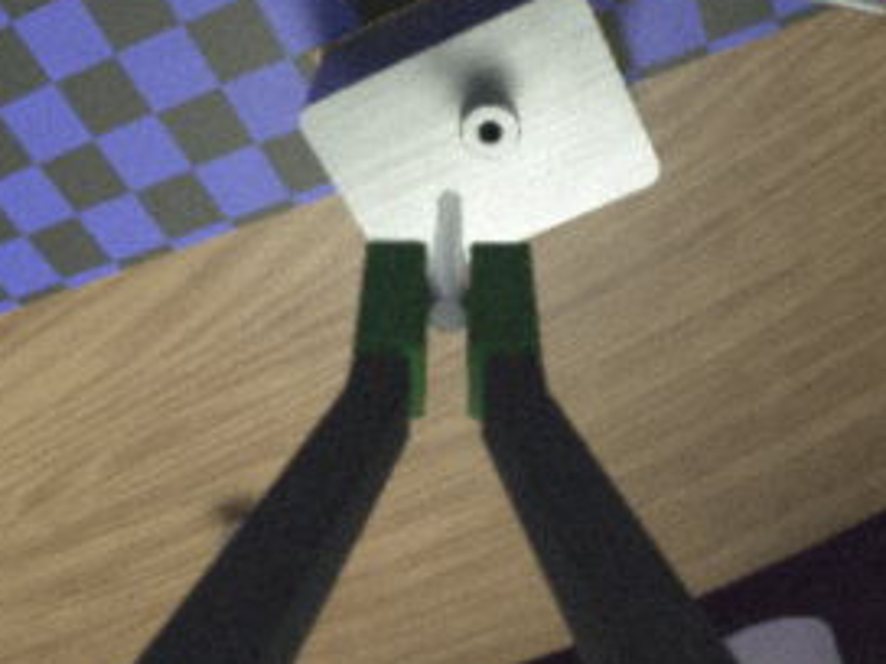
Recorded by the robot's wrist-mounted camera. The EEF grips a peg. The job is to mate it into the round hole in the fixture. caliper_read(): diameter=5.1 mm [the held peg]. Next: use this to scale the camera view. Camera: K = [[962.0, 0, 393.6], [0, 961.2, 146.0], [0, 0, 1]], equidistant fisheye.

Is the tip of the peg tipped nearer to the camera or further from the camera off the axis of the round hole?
further
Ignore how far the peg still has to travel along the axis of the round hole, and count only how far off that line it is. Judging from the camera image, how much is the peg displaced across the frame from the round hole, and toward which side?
8 mm toward the left
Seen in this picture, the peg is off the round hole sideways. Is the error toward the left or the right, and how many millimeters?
Toward the left, 8 mm
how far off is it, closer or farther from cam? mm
farther, 10 mm
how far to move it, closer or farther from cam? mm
closer, 10 mm
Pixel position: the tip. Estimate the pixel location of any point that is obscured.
(449, 202)
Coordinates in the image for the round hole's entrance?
(490, 132)
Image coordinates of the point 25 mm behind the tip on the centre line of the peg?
(449, 231)
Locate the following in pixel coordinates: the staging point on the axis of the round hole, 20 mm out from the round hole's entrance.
(494, 179)
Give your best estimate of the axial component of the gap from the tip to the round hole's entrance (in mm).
10 mm
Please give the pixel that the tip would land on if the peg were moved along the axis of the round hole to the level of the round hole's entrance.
(450, 177)
